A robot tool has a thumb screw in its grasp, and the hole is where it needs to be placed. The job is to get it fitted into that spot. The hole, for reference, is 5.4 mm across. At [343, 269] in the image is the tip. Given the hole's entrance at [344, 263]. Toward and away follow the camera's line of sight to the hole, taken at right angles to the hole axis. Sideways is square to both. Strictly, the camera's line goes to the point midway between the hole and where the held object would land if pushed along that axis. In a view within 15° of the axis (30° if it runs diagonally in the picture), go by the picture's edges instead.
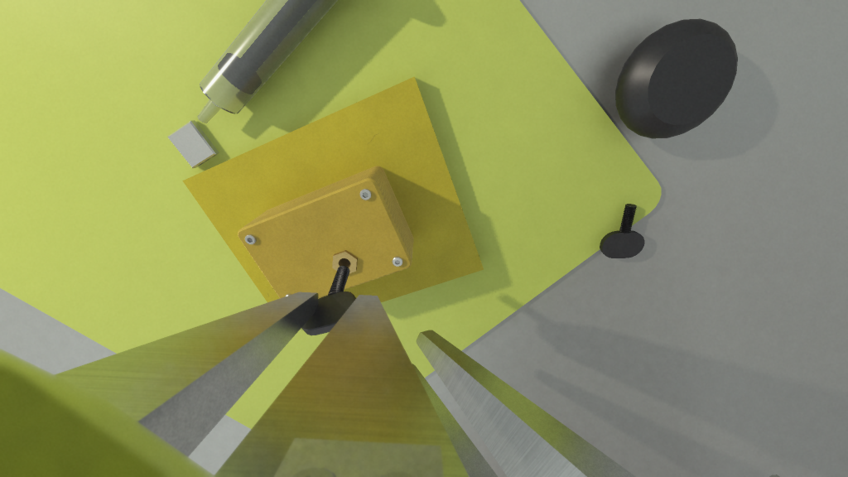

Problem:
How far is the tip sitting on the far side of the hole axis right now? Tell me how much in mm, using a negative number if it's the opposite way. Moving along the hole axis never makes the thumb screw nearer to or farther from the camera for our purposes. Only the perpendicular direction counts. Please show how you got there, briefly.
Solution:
Tip at [343, 269], hole at [344, 263]
Gap along the axis ≈ 11.3 mm
Pushed straight in, it lands at [350, 256]
Its miss has a component of 8.8 px towards the camera
Scale that way ≈ 1.99 px/mm
Offset = 8.8 / 1.99 = 4.4 mm
=> -4.4

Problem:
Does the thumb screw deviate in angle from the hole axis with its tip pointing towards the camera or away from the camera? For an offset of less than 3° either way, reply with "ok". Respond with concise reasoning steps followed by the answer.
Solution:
If it were straight, the thumb screw would be seen about 33° from end-on
It's seen about 45° from end-on
Its rear end leans 45 - 33 = 12° away from the camera, so its tip points towards the camera
=> towards
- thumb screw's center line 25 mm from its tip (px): [326, 320]
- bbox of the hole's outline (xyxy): [338, 258, 350, 269]
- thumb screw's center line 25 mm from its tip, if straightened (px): [325, 308]
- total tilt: 12°
